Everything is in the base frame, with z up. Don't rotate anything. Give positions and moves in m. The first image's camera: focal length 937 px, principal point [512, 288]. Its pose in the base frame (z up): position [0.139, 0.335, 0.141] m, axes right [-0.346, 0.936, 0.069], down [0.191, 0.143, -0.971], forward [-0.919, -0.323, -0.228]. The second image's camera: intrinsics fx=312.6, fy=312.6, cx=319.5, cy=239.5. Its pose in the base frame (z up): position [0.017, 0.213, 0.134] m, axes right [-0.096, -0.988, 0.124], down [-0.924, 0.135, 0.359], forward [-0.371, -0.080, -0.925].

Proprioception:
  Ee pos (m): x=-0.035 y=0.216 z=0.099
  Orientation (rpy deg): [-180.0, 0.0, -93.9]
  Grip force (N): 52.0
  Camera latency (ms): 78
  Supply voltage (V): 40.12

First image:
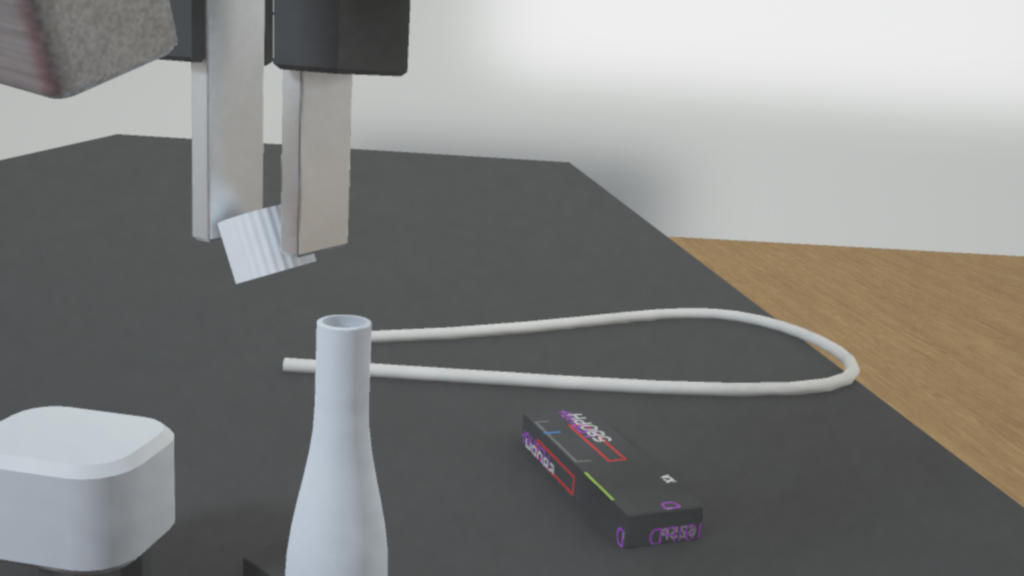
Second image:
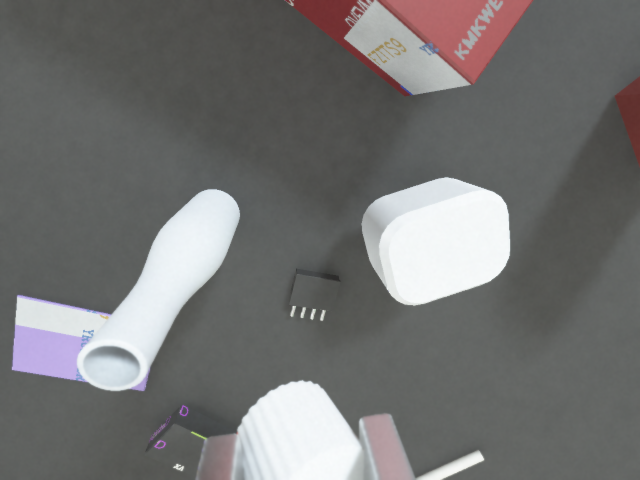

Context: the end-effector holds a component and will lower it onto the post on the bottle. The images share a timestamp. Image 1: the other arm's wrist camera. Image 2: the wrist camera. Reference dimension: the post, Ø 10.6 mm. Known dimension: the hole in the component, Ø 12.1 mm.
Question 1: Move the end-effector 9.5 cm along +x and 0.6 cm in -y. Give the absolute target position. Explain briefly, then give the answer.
Now at x=-0.035 y=0.216 z=0.099
Move by x=0.095 y=-0.006 z=0.000
x: -0.035 + 0.095 = 0.060
y: 0.216 - 0.006 = 0.210
z: 0.099 + 0.000 = 0.099
So: x=0.060 y=0.210 z=0.099

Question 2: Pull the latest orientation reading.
[-180.0, 0.0, -93.9]
